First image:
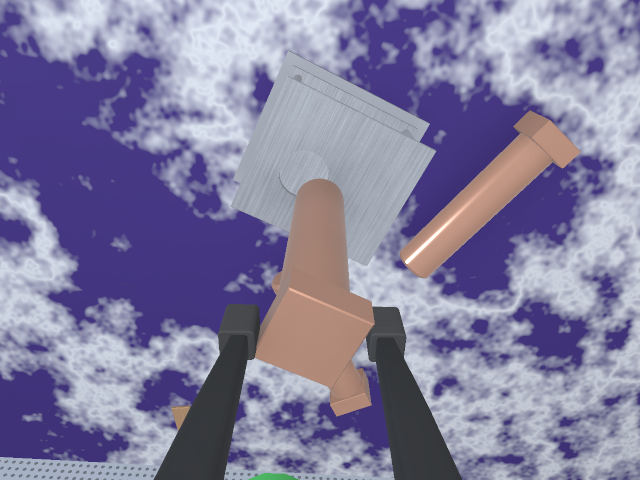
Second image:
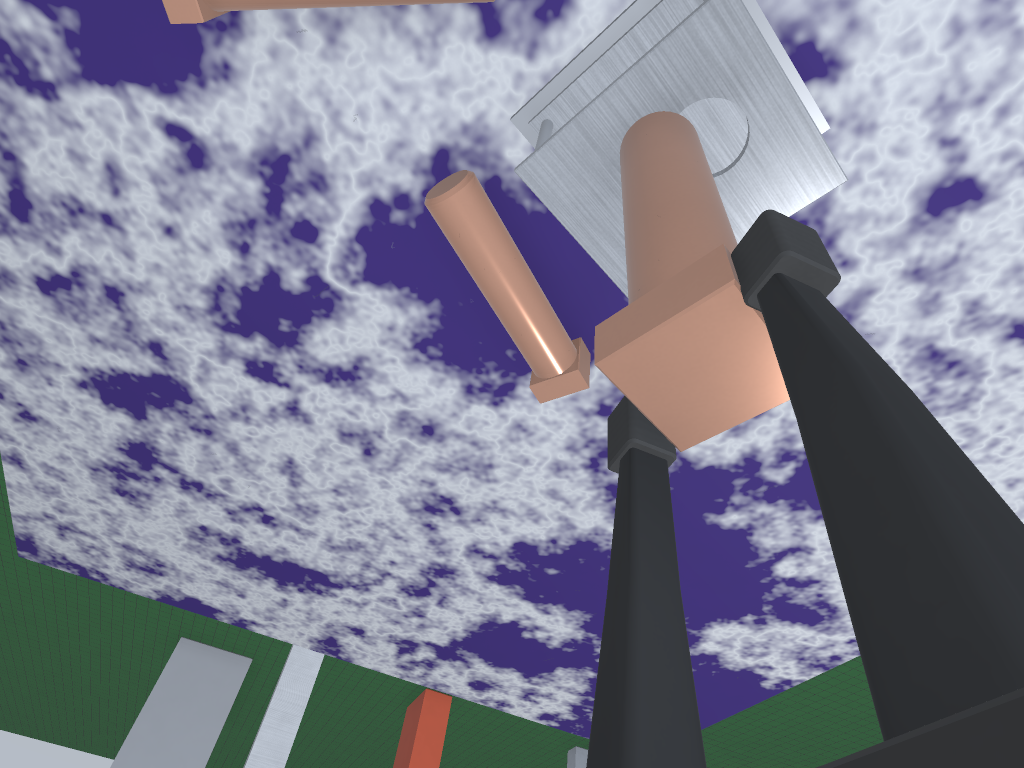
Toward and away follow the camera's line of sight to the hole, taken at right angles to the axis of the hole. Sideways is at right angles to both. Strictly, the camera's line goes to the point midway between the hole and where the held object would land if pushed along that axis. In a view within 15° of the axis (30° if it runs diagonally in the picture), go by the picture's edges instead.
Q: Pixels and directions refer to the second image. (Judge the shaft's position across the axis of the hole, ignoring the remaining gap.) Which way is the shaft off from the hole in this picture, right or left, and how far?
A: Left, 15.1 mm
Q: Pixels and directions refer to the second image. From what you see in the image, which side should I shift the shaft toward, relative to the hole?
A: The right
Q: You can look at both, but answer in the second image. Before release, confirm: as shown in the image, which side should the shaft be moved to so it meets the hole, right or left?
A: Right
